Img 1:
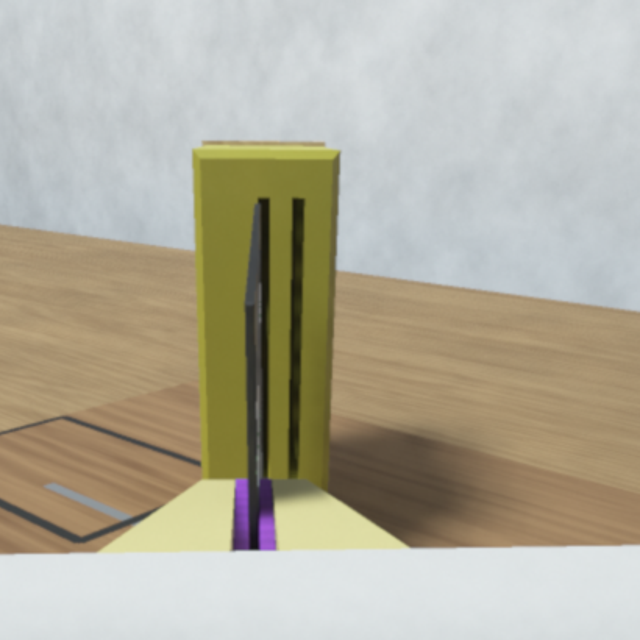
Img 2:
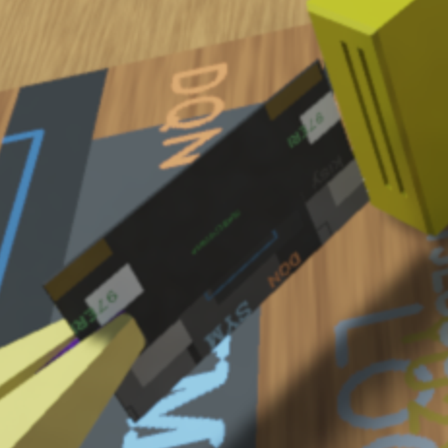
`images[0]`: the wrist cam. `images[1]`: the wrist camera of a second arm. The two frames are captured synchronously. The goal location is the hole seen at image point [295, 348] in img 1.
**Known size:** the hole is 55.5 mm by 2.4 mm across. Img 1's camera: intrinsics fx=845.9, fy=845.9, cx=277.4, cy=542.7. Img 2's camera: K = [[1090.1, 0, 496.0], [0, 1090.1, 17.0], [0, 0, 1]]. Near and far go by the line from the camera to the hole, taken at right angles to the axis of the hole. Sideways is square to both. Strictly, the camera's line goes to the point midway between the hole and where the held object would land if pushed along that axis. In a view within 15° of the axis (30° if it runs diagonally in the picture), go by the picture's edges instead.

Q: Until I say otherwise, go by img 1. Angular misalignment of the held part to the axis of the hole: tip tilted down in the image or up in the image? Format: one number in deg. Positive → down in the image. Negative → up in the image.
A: -1
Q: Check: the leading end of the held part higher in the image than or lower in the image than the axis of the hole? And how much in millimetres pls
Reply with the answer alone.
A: 0 mm
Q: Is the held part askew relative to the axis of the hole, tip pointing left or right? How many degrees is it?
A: Right, 1 deg
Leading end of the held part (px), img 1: (258, 356)
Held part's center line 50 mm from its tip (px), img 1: (256, 450)
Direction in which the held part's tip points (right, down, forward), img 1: [-0.01, -0.45, 0.89]
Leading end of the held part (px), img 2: (345, 132)
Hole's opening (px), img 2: (382, 125)
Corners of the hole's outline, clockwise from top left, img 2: (356, 47), (362, 49), (406, 196), (400, 193)
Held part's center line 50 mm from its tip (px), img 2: (208, 254)
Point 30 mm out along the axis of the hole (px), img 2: (305, 194)
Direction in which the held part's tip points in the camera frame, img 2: [0.62, -0.56, 0.55]
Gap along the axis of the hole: 7 mm
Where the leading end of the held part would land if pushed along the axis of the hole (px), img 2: (364, 116)
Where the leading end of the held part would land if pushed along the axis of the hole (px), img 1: (258, 347)
